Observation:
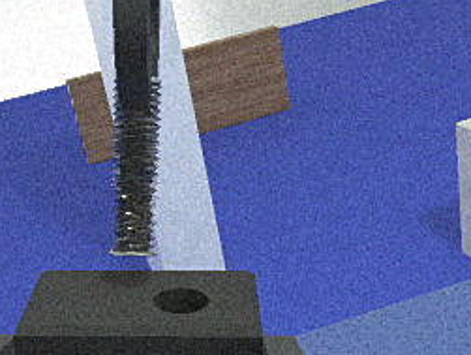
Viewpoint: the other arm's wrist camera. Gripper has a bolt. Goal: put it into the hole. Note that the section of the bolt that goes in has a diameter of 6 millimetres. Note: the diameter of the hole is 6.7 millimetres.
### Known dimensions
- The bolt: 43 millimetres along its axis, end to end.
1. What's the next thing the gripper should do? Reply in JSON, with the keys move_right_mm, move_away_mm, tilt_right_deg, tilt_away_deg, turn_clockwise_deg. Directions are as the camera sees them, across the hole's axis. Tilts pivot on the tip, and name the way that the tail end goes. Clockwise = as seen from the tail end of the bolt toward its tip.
{"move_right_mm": 5.5, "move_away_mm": -5.7, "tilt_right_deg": -3, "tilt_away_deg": -22, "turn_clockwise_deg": 0}
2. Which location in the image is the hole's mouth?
(180, 300)
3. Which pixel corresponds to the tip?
(133, 255)
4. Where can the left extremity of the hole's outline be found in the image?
(152, 301)
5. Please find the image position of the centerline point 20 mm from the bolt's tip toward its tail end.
(137, 89)
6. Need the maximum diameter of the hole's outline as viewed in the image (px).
56
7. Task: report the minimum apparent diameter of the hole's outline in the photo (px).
26
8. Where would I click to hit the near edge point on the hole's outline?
(182, 313)
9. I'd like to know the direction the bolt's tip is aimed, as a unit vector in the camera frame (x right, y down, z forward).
[-0.03, 1.00, 0.06]
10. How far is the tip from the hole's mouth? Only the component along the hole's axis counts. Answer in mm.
3.4 mm
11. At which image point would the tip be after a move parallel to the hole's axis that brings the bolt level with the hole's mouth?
(134, 280)
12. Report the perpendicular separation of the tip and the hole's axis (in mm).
7.9
